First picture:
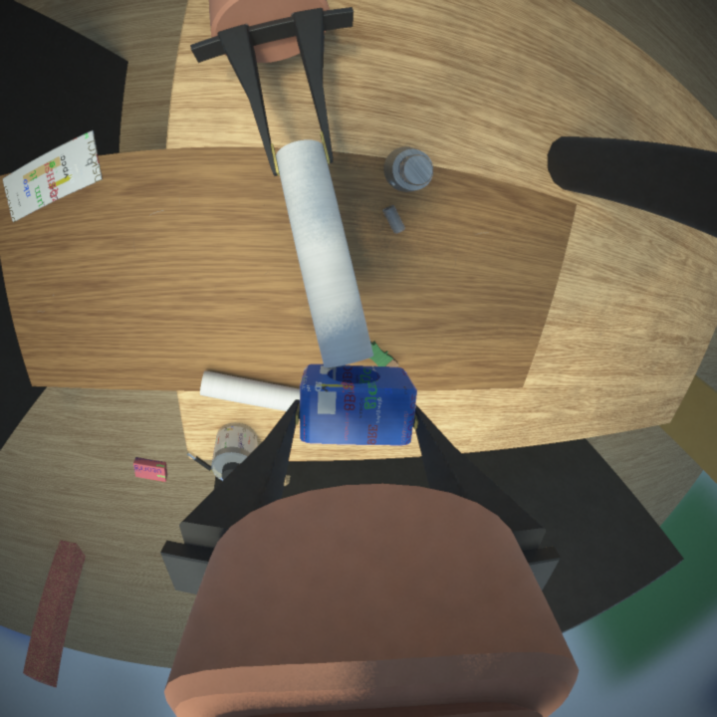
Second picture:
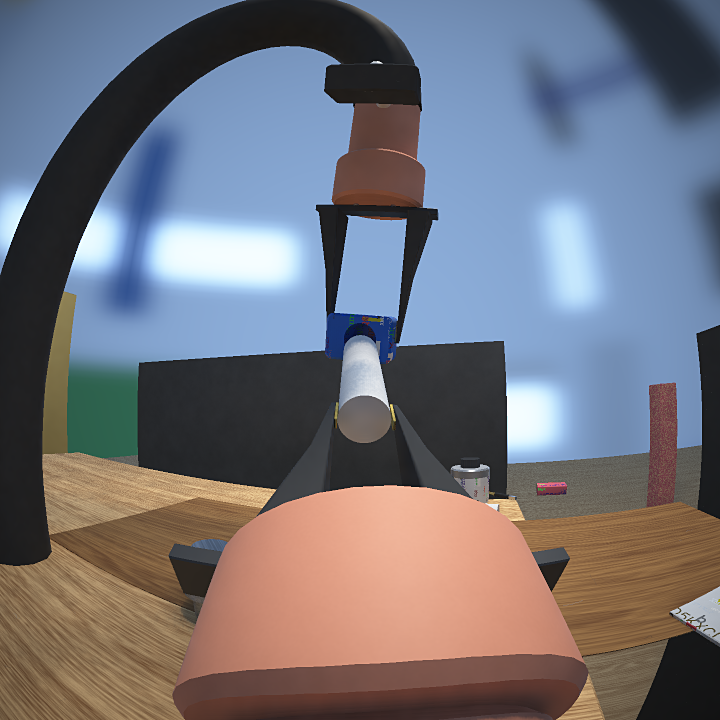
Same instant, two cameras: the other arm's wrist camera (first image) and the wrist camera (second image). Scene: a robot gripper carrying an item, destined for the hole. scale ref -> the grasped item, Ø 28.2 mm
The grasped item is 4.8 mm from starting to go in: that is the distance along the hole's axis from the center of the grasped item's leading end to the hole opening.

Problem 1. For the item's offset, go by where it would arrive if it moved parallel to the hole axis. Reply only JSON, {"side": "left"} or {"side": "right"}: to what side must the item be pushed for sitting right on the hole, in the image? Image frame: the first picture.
{"side": "right"}
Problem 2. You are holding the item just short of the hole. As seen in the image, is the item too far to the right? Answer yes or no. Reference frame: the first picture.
No
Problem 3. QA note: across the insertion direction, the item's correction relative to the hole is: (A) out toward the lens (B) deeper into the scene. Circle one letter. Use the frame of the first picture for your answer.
A
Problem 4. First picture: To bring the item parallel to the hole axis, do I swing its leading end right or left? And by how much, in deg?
Left, 17°
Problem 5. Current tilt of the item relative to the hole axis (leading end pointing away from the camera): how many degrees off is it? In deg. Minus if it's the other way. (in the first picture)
-10
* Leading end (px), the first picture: (348, 360)
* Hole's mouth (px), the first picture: (353, 374)
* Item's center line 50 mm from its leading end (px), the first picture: (327, 273)
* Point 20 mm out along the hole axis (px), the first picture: (355, 338)
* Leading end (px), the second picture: (360, 351)
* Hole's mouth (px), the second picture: (359, 339)
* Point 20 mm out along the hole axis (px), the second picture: (353, 341)
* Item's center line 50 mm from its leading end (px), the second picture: (361, 371)
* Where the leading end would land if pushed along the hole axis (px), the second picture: (361, 350)
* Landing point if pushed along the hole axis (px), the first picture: (348, 369)
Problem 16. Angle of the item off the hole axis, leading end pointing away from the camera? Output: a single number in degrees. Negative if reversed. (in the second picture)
+12
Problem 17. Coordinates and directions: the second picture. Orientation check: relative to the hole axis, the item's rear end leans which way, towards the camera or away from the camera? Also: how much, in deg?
Towards, 12°
